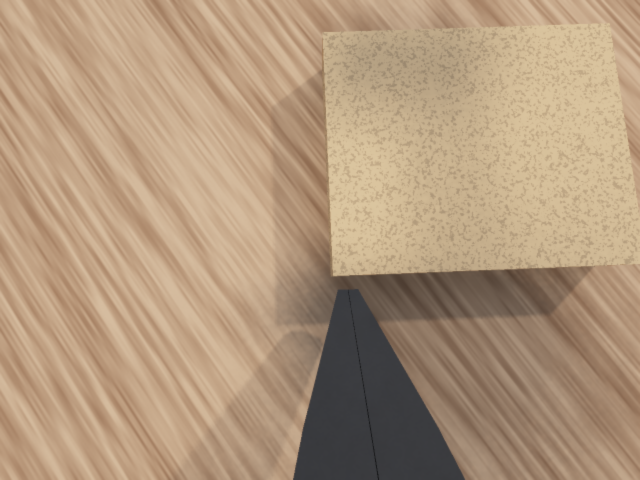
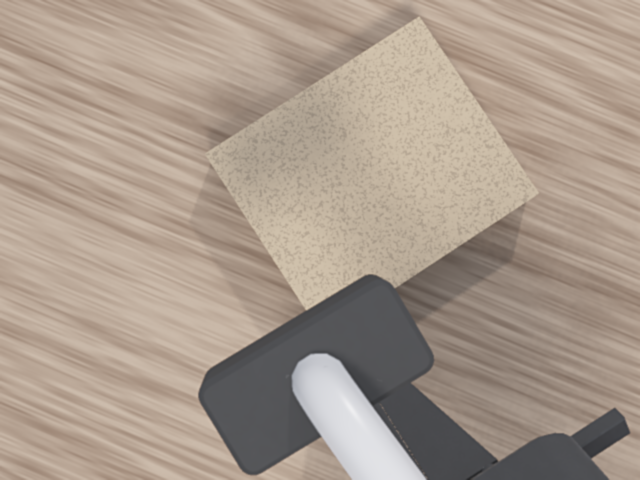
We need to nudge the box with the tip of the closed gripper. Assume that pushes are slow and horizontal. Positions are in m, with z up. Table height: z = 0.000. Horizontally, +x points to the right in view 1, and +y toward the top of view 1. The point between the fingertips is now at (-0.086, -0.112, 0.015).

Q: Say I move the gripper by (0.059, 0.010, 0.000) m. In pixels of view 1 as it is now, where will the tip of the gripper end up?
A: (512, 274)

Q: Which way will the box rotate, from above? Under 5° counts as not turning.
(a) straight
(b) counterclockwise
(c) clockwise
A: a

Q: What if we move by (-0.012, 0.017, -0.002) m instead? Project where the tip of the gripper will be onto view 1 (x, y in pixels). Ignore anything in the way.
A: (312, 255)
